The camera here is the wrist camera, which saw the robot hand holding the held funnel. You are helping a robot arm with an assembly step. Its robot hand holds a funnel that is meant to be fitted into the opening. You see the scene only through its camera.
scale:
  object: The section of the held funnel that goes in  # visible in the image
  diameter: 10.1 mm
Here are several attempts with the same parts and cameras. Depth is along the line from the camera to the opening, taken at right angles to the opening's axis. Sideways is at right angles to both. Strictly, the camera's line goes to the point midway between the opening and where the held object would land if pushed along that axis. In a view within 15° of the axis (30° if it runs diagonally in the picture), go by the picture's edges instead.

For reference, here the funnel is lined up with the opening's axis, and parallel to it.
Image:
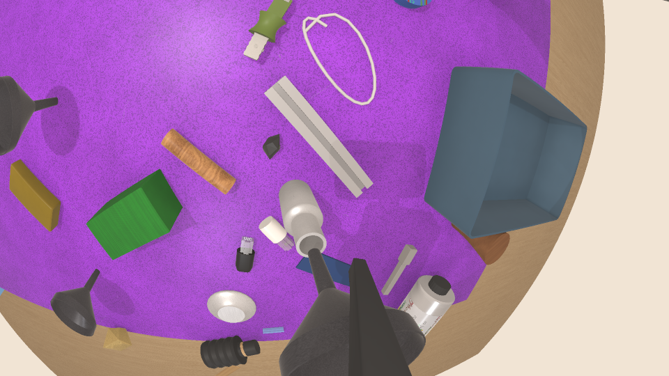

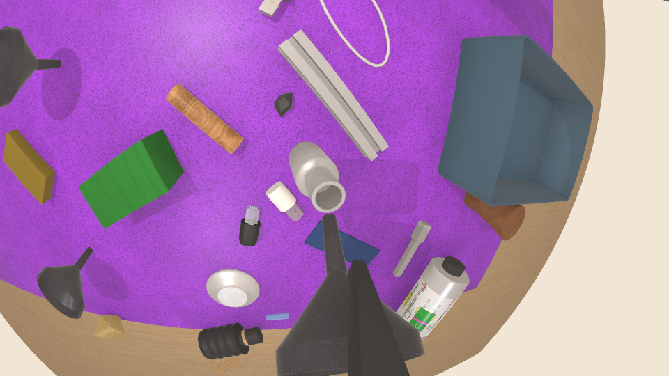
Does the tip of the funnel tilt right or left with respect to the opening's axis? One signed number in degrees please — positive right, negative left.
+15
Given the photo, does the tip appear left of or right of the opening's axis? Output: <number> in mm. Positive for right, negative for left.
-5.6
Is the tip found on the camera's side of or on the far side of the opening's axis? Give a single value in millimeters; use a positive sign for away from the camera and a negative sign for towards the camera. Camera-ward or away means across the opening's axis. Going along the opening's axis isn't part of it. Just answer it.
+6.7
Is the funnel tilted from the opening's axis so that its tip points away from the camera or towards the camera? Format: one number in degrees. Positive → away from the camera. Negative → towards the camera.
-15
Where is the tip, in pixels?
(329,218)
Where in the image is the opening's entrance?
(328,197)
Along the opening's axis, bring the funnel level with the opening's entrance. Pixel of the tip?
(325,210)

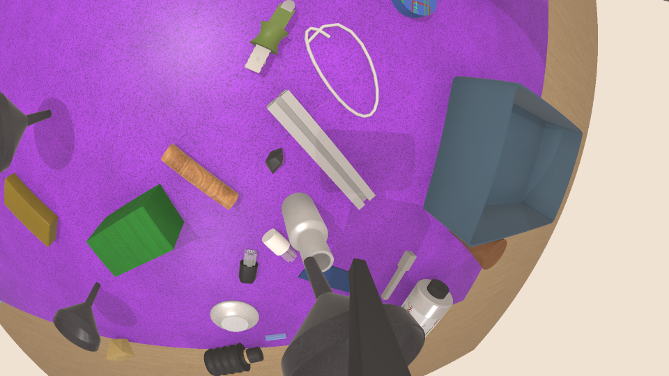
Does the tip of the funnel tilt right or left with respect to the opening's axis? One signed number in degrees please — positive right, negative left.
-2
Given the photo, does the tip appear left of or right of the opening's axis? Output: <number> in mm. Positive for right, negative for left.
-5.5
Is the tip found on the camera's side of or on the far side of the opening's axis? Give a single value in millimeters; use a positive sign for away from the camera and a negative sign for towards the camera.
-6.4
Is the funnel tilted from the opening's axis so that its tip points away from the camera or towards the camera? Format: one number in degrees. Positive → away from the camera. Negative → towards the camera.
+5
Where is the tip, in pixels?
(309,261)
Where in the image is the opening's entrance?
(319,262)
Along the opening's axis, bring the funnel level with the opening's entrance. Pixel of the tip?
(308,258)

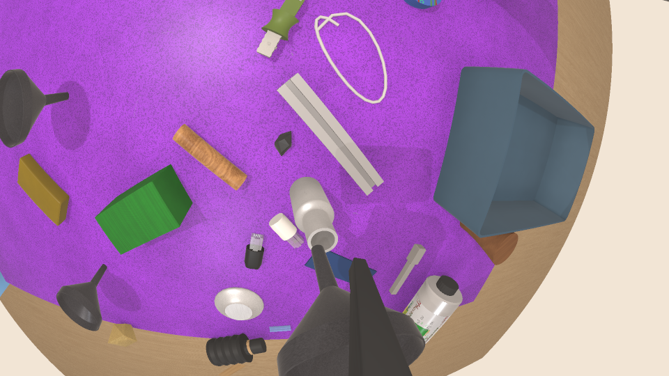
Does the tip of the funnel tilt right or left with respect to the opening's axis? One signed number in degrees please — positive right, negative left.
+1
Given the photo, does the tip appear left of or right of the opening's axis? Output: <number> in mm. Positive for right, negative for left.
-5.0
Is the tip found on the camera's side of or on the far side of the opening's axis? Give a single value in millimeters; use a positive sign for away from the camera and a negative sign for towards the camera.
-1.3
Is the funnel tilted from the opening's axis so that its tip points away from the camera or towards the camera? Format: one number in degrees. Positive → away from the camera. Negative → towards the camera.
-2
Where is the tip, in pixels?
(317,249)
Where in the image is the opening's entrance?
(322,241)
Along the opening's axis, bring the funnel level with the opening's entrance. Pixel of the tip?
(315,241)
